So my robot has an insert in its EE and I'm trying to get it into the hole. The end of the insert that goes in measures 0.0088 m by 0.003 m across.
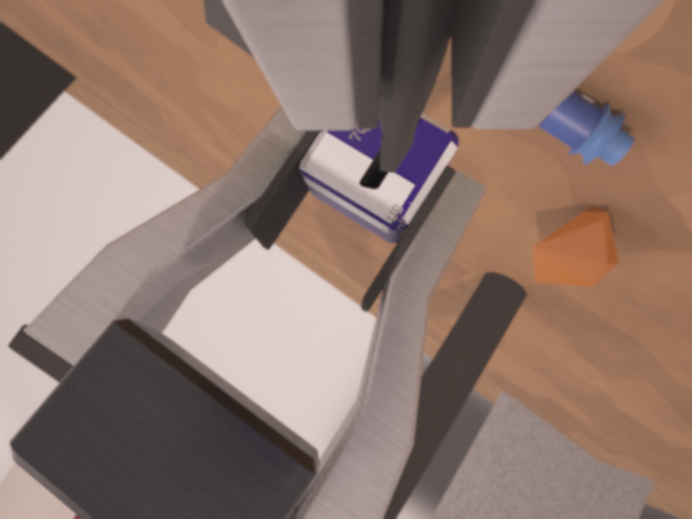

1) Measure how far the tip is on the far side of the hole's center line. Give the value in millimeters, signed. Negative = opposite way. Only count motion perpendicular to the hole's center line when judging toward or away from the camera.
0.6
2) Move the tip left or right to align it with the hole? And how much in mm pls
Left, 3.5 mm
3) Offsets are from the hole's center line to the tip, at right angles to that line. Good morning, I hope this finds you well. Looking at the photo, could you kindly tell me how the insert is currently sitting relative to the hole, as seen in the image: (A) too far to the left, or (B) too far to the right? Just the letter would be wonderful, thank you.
B
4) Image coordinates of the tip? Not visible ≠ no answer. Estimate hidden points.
(397, 155)
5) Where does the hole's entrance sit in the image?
(378, 169)
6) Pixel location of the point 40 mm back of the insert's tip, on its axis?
(414, 45)
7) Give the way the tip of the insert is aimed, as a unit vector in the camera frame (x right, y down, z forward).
[0.05, 0.09, 0.99]
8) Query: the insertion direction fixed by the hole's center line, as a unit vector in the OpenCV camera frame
[0.05, 0.10, 0.99]
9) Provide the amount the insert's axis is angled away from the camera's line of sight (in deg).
19°
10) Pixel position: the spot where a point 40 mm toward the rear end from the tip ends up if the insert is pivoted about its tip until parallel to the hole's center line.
(414, 44)
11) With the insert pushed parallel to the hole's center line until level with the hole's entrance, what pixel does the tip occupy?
(395, 168)
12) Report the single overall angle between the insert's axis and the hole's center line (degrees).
0°
